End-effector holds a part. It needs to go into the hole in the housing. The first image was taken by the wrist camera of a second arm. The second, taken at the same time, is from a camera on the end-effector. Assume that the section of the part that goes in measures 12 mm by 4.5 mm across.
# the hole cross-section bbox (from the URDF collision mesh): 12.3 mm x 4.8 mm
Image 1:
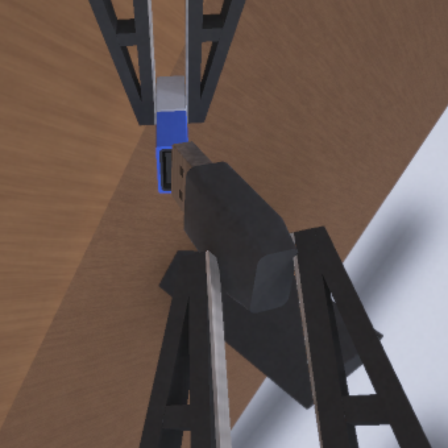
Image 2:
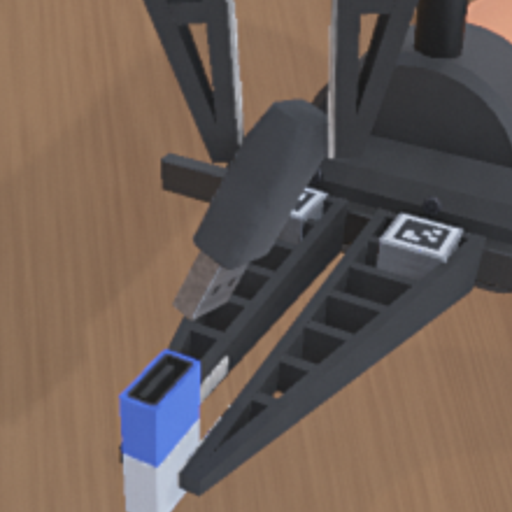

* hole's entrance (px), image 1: [172, 170]
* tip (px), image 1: [181, 168]
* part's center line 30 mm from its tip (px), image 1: [250, 254]
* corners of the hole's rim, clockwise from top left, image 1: [161, 151], [182, 150], [182, 188], [163, 189]
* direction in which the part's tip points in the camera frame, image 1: [-0.31, -0.56, 0.77]
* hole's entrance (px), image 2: [160, 379]
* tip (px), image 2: [199, 304]
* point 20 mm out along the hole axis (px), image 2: [159, 280]
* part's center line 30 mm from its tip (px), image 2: [282, 153]
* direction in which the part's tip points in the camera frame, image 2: [-0.44, 0.73, 0.52]
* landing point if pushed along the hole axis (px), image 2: [198, 351]
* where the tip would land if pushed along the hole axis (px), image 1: [179, 137]
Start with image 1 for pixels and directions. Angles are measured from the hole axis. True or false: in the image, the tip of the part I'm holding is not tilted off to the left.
False
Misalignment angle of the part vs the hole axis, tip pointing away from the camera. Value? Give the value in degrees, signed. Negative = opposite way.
+13
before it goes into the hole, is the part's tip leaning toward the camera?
no
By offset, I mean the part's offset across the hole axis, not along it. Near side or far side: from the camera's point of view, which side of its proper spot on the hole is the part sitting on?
Near side
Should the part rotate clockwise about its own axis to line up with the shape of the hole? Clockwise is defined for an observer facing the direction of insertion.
no
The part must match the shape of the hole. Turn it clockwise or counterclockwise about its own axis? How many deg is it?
counterclockwise, 5 degrees
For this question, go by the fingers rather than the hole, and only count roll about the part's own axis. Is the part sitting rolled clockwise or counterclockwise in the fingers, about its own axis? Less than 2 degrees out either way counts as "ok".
clockwise
